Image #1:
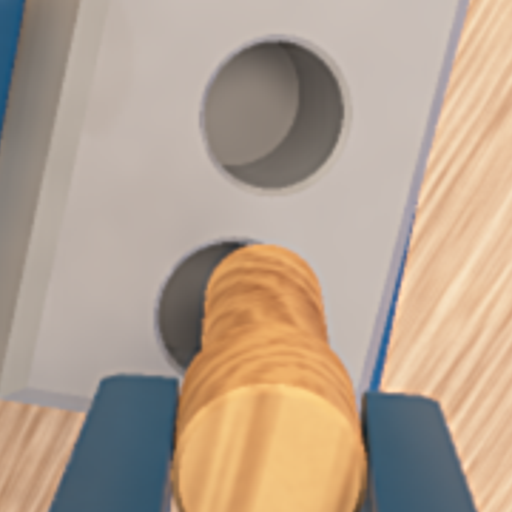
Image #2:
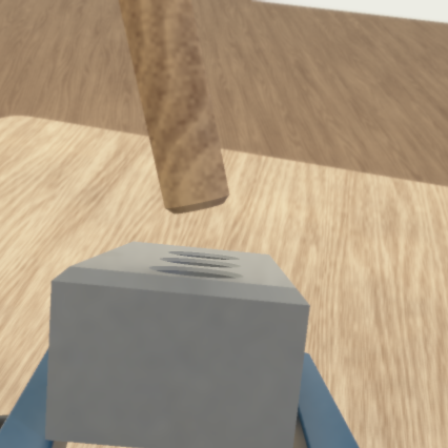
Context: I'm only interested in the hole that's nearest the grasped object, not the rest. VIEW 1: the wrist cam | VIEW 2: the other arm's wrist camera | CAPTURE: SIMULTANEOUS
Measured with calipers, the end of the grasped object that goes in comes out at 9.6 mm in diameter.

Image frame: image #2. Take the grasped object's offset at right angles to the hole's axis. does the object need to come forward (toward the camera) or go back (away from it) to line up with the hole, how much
forward, 3.4 mm
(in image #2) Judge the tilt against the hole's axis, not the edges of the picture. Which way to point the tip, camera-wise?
Toward the camera.
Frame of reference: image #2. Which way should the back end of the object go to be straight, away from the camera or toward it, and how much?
Away from the camera, 4 degrees.
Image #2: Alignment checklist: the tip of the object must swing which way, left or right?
left
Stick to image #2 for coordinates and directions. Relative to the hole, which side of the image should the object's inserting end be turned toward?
Left
